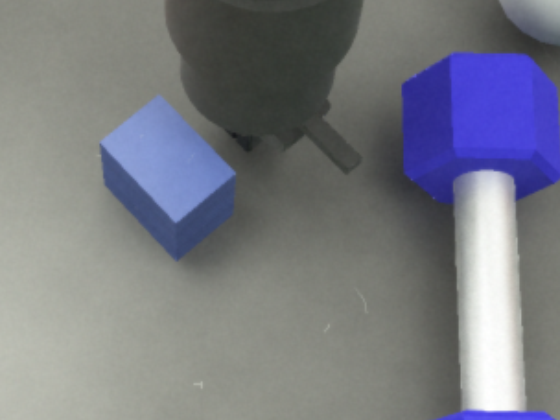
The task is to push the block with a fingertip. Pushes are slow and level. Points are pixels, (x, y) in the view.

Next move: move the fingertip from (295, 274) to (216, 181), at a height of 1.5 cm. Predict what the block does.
It slides, and turns counterclockwise by about 30° (seen from above).
